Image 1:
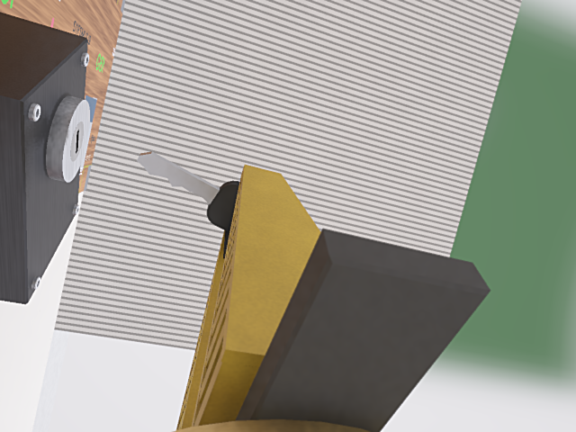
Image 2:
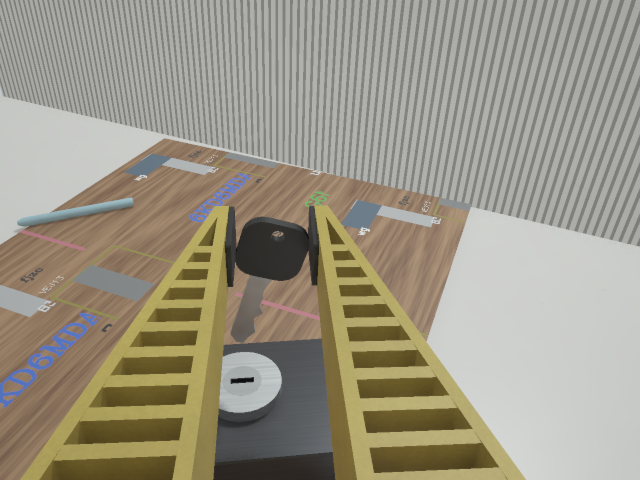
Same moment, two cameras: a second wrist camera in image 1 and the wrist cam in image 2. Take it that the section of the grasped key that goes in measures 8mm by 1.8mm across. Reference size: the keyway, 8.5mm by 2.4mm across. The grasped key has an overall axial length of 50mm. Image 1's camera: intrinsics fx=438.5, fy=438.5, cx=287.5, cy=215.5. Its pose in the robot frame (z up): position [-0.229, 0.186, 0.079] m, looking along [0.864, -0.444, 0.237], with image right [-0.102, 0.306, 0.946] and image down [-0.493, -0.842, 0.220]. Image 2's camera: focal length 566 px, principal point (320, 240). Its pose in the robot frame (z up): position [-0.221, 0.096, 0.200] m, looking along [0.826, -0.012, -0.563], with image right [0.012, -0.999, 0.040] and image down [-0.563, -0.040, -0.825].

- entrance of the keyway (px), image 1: (77, 141)
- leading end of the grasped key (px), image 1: (138, 157)
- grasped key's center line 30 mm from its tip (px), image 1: (214, 197)
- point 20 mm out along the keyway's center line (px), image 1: (137, 156)
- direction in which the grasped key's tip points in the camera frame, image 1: [-0.82, -0.45, -0.35]
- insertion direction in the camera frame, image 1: [-0.95, -0.22, -0.24]
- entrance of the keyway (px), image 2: (242, 380)
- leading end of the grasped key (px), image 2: (239, 340)
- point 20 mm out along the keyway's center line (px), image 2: (240, 340)
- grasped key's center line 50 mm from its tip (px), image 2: (281, 224)
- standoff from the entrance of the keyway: 20 mm
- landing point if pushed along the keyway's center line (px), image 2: (242, 381)
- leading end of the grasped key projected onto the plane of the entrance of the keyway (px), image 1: (76, 141)
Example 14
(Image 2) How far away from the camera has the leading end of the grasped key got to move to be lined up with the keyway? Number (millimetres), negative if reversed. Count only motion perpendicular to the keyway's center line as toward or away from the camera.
0
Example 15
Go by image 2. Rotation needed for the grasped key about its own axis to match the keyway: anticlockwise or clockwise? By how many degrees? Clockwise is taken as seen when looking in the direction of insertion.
anticlockwise, 3°
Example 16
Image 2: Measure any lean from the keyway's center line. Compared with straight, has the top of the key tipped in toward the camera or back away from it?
It has tipped 3 degrees in toward the camera.
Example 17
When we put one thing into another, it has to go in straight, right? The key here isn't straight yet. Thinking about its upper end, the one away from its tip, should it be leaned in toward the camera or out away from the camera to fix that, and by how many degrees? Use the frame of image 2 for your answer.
Out away from the camera, 3 degrees.
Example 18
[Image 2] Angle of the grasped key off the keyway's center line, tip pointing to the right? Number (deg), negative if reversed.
-16
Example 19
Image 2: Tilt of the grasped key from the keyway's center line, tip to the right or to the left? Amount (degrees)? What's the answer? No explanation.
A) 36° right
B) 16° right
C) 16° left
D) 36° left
C
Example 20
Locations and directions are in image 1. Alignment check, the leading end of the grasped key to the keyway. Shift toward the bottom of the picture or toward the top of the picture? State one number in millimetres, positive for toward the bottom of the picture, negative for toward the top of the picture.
0
